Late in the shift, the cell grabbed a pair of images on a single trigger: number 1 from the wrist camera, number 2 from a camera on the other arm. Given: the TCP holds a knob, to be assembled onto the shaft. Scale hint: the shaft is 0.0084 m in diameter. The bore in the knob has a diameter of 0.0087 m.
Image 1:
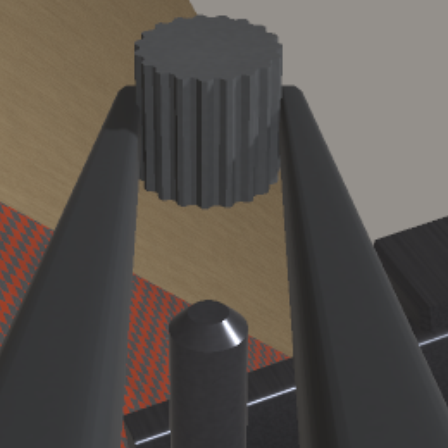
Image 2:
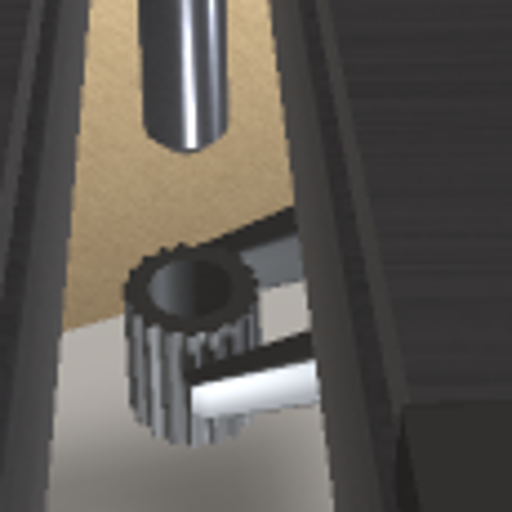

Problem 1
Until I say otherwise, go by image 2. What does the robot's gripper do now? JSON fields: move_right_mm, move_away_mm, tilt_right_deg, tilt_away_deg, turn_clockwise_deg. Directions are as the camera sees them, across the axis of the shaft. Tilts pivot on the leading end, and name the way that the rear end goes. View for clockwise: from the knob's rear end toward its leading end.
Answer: {"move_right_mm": 0.0, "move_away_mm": 0.0, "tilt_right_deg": 0, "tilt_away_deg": 0, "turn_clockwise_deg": 0}
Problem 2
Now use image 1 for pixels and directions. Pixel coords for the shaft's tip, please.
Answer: [208, 312]
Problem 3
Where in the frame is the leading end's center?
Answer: [208, 170]
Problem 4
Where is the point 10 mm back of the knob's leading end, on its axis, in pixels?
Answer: [208, 81]
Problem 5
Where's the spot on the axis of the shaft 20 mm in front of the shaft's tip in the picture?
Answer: [208, 146]
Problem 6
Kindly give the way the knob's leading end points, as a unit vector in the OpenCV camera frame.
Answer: [0.00, 0.87, 0.49]
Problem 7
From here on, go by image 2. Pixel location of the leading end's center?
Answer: [191, 287]
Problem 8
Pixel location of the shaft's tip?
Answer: [186, 141]
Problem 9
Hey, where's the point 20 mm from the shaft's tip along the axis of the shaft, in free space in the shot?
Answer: [192, 309]
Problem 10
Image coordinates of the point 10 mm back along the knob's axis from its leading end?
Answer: [194, 366]
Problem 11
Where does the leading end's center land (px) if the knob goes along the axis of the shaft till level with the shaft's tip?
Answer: [186, 141]
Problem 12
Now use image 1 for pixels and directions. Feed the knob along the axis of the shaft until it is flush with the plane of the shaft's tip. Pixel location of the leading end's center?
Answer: [208, 312]
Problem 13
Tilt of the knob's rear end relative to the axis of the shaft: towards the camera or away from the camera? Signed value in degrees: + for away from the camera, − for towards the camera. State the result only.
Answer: 0
